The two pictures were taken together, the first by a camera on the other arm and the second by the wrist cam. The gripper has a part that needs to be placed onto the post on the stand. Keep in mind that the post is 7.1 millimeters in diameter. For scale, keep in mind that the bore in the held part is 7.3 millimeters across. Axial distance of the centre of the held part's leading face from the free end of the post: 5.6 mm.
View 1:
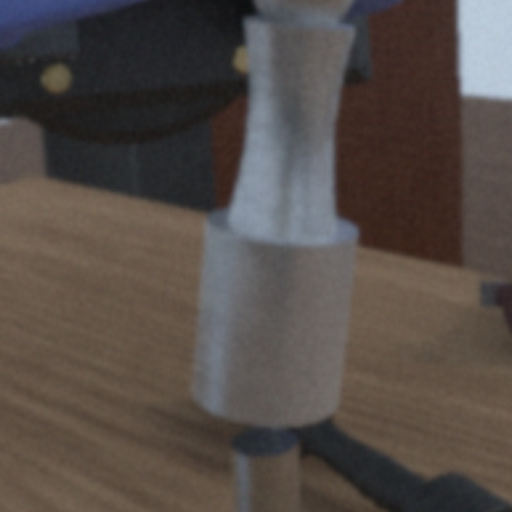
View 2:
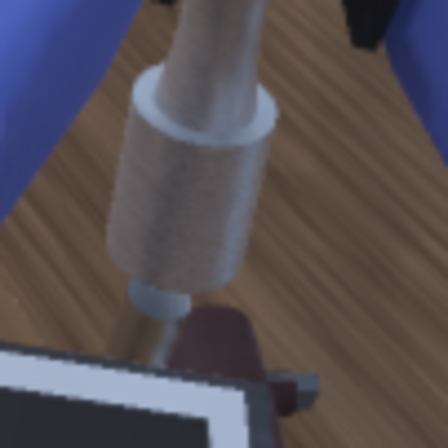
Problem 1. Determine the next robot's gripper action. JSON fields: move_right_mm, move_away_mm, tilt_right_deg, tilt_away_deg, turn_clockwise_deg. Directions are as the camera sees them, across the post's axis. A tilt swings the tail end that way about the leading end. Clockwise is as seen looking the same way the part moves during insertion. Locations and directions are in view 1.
{"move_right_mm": -0.3, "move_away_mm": 1.4, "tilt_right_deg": -8, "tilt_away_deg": -2, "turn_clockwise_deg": 0}
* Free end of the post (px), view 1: x=264, y=442
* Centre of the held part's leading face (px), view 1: x=264, y=399
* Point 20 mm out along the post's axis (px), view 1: x=255, y=260
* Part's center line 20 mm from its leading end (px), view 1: x=283, y=207
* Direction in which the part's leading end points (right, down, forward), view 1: [-0.07, 0.99, 0.15]
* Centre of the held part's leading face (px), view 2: x=175, y=246
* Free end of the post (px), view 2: x=159, y=296
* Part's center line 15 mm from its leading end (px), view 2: x=199, y=128
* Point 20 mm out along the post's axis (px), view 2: x=218, y=143
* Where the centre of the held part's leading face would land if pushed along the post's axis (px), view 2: x=159, y=287
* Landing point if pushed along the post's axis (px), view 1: x=267, y=447
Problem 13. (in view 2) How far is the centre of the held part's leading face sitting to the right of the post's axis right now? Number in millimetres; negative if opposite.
-0.4
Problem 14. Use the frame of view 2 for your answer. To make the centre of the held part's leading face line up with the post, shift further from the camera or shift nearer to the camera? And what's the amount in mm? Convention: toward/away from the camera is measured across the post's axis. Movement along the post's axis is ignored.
Nearer, 1.3 mm
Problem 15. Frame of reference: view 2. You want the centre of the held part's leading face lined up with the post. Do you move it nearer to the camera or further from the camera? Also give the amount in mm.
Nearer, 1.3 mm
